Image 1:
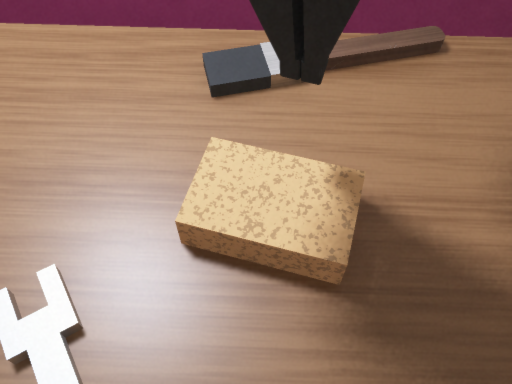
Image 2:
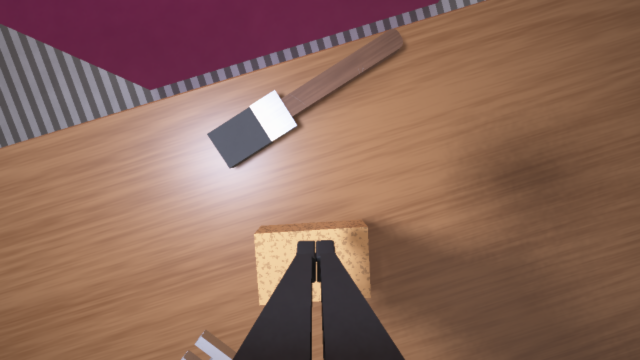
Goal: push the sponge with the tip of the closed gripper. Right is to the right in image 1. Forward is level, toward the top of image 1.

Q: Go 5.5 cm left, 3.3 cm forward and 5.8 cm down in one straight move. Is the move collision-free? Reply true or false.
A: true
